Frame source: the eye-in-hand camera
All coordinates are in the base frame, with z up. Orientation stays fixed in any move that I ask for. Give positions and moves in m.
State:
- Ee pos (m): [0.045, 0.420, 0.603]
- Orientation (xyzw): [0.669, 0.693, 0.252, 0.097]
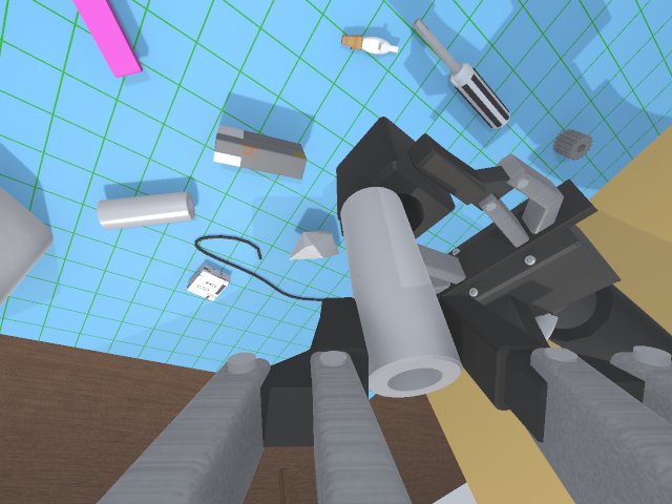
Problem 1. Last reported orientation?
[0.669, 0.693, 0.252, 0.097]

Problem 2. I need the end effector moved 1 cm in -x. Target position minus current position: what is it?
[-0.010, 0.000, 0.000]
